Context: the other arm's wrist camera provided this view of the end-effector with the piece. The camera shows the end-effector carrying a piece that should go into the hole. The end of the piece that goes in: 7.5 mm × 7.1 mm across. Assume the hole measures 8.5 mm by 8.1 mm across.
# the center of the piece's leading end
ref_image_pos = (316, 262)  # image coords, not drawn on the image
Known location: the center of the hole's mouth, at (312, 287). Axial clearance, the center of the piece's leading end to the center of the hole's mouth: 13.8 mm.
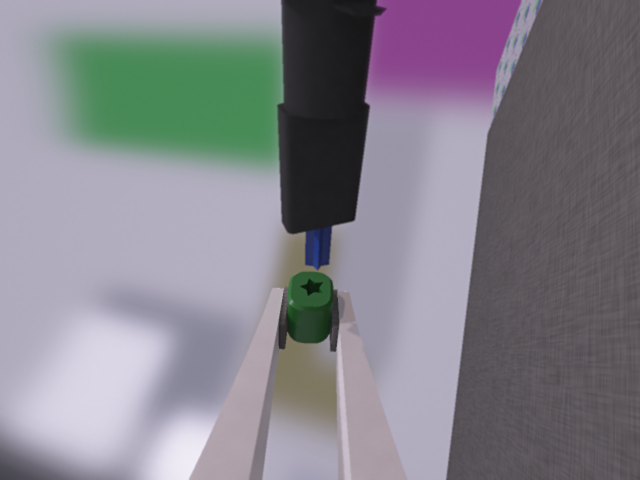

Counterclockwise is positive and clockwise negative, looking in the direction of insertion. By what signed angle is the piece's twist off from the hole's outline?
+23°
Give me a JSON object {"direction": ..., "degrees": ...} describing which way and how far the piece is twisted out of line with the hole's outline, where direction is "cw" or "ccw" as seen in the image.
{"direction": "ccw", "degrees": 23}
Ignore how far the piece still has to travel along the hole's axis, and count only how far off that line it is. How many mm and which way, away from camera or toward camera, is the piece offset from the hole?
3.0 mm toward the camera.
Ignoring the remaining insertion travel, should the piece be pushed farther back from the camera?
Yes.
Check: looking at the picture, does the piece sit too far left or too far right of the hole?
Too far right
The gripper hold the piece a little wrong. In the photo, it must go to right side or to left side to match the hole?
Left side
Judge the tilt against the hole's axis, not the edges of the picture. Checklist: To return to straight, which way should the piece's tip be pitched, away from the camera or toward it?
The tip should be pitched 2° toward the camera.
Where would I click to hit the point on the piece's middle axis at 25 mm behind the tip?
(320, 193)
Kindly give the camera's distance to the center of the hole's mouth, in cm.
11.9 cm
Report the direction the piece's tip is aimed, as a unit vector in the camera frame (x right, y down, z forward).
[-0.04, 0.77, 0.64]
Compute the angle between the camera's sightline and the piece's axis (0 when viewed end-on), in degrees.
47
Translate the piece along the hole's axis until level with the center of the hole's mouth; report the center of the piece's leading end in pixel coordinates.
(314, 293)
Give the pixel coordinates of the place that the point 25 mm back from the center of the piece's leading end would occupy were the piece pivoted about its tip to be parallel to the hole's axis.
(321, 191)
